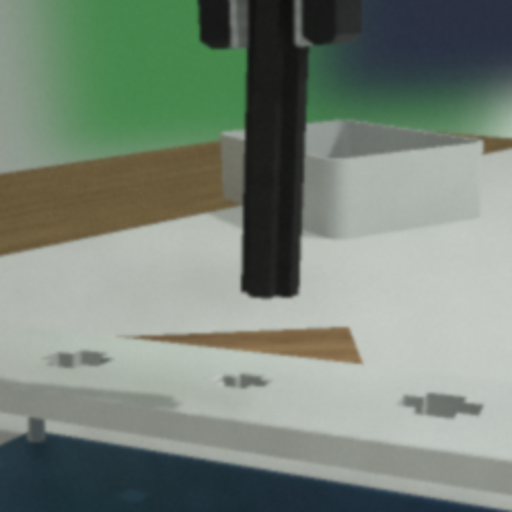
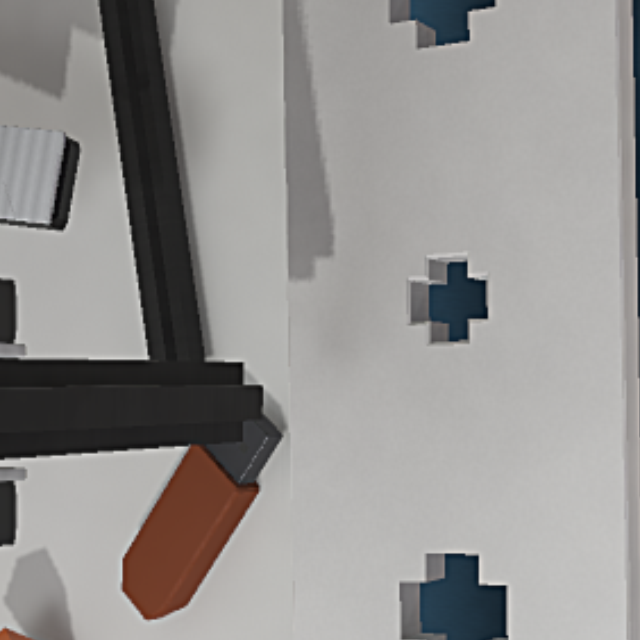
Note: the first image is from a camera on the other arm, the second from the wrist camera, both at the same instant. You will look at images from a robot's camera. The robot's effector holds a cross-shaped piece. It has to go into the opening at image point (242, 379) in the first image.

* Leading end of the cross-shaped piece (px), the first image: [269, 294]
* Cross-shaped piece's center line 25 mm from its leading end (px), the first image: [274, 165]
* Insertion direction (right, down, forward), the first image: [-0.01, 0.98, 0.18]
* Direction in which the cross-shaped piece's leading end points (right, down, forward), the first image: [-0.02, 0.98, 0.21]
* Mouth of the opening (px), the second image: [447, 299]
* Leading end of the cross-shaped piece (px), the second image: [230, 401]
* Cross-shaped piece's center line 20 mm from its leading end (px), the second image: [135, 404]
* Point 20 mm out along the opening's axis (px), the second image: [382, 288]
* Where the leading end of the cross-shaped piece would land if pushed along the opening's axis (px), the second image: [322, 402]
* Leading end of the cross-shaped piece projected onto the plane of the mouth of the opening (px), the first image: [267, 413]

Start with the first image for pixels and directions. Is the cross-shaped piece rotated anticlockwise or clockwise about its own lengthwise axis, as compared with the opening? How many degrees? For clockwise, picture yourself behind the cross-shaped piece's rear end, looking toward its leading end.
3° clockwise

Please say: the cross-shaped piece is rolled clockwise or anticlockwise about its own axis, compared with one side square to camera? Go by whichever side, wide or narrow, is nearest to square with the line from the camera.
Clockwise

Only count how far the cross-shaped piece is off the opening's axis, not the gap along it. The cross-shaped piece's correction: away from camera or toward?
Away from the camera.

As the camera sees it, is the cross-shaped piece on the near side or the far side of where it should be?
the near side

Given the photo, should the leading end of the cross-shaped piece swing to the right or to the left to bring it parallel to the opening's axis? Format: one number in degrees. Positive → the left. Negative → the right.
-1

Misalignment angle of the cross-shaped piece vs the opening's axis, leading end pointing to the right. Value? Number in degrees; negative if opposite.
-1

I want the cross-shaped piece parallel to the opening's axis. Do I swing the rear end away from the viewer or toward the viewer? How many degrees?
1° away

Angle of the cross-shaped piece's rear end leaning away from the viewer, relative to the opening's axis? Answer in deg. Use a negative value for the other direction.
-1

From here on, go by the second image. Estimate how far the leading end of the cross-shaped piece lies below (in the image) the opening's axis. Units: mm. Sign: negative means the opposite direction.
16.5
